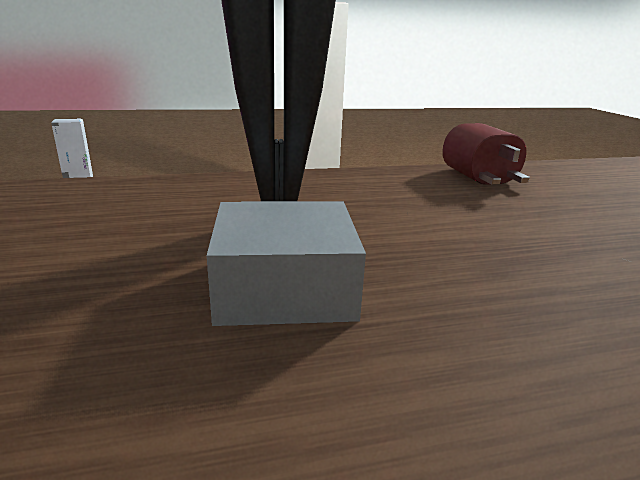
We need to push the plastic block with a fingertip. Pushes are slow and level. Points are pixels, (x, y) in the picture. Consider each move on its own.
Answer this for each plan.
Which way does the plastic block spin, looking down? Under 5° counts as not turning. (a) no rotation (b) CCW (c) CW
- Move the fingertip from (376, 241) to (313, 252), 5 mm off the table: b
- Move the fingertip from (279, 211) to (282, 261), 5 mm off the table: a
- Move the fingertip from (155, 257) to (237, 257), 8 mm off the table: c
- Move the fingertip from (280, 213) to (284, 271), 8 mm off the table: a
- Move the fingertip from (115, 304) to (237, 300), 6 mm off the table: b
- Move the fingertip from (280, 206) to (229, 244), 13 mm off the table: b
